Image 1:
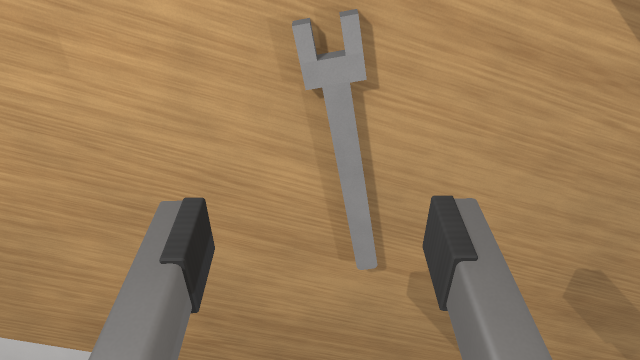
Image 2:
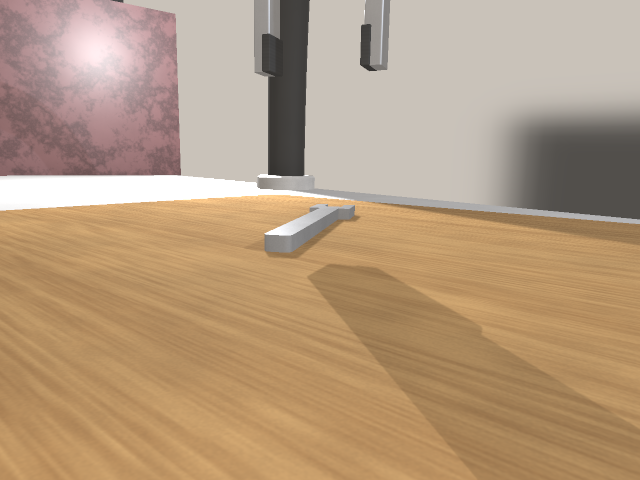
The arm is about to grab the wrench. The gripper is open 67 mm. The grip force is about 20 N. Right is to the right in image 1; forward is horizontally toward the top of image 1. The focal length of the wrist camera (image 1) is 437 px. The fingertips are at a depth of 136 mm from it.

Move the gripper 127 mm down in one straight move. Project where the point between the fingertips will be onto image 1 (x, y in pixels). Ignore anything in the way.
(317, 67)

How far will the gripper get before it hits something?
About 106 mm
